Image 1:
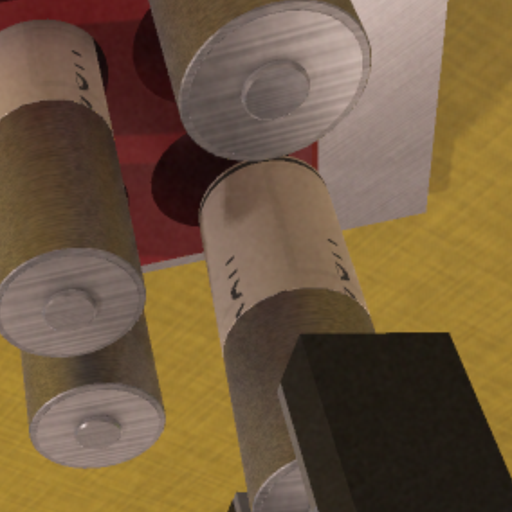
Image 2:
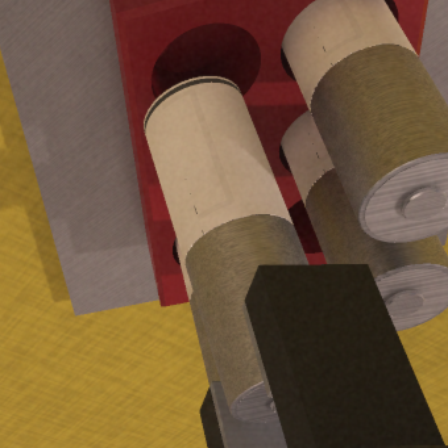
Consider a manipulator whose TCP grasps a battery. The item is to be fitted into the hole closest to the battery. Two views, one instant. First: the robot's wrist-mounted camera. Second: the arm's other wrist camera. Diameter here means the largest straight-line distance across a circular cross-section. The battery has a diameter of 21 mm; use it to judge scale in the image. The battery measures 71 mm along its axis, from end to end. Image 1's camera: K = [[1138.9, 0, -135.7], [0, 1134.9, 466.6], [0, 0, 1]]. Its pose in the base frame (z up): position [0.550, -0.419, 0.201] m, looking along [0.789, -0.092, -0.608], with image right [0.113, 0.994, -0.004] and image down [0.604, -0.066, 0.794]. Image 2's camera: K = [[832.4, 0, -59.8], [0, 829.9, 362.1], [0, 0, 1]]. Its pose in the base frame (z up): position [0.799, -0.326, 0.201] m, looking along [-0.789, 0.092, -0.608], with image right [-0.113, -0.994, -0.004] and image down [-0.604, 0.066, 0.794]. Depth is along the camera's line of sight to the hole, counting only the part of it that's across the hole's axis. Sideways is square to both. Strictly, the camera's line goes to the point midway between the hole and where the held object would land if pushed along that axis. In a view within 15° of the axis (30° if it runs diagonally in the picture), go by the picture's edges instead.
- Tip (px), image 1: (262, 209)
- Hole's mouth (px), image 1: (219, 175)
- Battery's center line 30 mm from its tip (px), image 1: (289, 316)
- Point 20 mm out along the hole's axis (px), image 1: (241, 251)
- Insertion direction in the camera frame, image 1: [0.00, -0.79, 0.61]
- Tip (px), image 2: (191, 113)
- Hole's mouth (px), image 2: (205, 72)
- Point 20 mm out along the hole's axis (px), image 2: (223, 128)
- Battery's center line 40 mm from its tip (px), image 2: (243, 261)
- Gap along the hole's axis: 12 mm
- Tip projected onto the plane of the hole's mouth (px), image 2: (182, 81)
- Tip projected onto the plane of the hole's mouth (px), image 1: (248, 165)
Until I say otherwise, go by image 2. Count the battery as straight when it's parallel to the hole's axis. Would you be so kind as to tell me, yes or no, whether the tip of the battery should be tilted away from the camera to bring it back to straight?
Yes
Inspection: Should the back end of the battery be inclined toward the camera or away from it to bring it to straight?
The back end should be inclined 10° toward the camera.
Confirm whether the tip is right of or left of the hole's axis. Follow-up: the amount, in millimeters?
Left, 5 mm
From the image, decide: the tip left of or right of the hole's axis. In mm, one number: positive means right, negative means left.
-5
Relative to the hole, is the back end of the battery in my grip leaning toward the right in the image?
Yes
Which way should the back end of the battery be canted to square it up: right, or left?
It should be canted left.
